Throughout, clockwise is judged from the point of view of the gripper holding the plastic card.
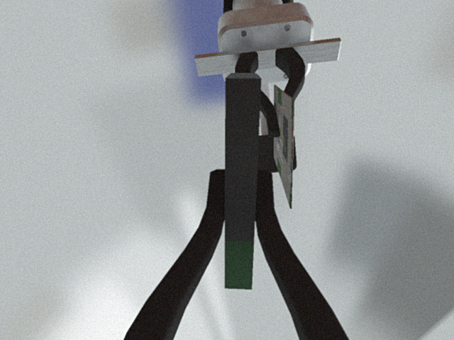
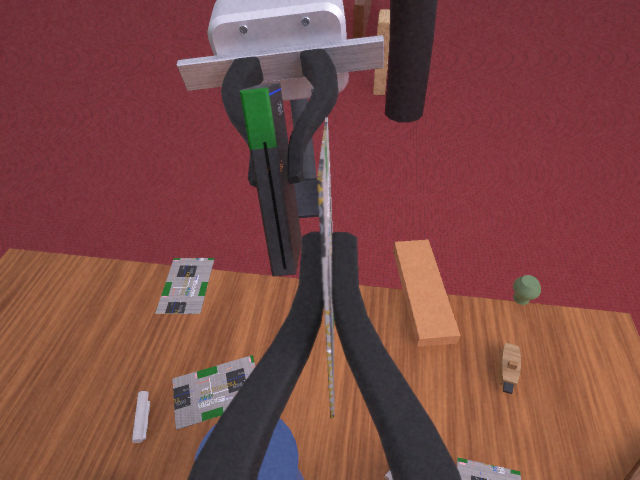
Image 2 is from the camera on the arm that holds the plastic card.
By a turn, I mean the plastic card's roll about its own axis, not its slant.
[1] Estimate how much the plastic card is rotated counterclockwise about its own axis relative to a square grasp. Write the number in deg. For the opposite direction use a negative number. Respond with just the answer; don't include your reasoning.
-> +3
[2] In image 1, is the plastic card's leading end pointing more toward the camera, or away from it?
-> Toward
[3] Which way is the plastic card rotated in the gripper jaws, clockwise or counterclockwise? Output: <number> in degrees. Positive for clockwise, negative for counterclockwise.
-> -3
